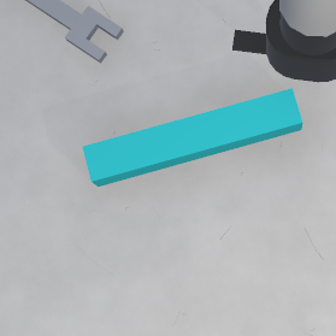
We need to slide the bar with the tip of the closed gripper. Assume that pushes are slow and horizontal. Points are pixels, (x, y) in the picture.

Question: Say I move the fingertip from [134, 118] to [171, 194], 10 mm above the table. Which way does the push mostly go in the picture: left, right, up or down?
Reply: down

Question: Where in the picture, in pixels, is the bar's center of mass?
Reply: [194, 138]

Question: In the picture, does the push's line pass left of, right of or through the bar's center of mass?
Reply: Left of it

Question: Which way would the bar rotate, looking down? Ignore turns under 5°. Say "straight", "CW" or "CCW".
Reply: CCW
